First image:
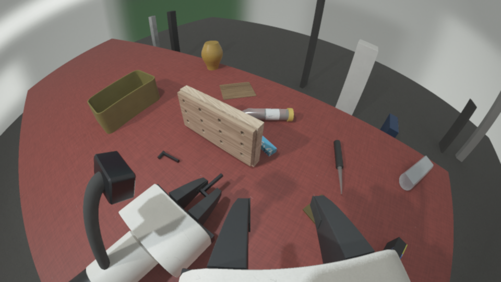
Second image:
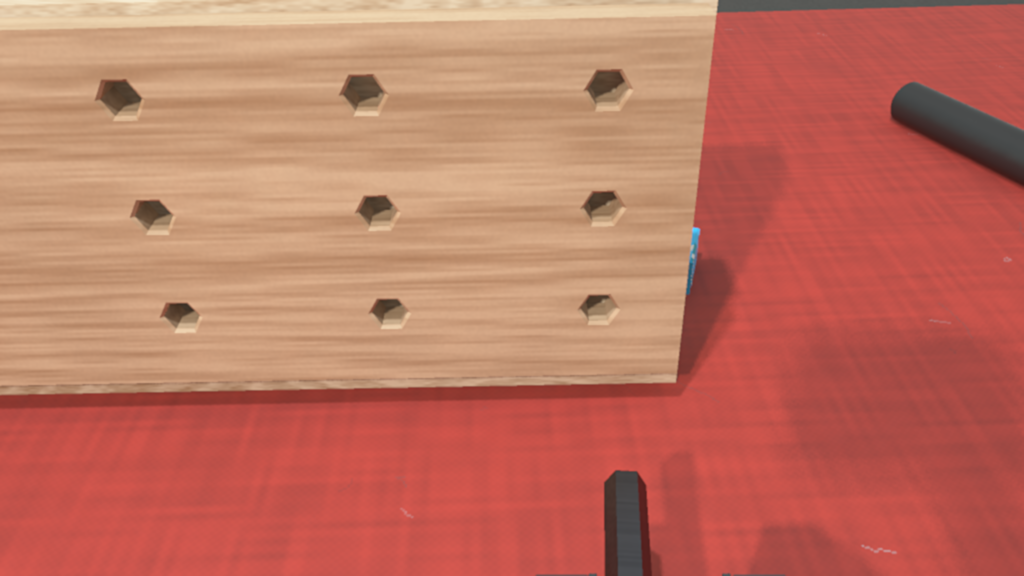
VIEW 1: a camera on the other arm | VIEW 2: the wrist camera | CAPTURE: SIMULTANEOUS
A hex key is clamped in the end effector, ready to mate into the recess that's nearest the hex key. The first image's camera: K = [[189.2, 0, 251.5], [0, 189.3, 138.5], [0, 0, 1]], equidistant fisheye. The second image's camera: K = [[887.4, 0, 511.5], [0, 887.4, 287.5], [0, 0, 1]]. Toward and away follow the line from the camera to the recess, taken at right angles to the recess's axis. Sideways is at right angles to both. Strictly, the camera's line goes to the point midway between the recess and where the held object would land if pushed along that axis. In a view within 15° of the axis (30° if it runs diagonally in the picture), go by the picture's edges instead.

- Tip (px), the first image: (222, 174)
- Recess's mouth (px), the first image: (241, 154)
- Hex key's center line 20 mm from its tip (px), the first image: (211, 183)
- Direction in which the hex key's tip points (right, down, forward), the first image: [0.64, -0.53, 0.56]
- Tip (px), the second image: (624, 481)
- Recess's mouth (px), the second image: (598, 309)
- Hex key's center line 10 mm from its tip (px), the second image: (626, 534)
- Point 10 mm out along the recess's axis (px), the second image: (603, 341)
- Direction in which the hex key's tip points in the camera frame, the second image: [0.08, -0.55, 0.83]
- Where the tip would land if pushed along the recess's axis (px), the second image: (599, 308)
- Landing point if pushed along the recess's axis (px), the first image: (241, 154)
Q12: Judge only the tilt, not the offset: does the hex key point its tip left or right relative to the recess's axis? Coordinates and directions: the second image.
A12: Right
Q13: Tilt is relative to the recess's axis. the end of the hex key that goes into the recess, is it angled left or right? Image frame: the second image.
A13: right
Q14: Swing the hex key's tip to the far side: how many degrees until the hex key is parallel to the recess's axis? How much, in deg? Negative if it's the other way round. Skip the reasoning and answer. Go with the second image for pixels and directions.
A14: -1
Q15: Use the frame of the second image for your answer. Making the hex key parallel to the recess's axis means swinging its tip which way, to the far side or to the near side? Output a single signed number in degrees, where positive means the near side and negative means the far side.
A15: 1
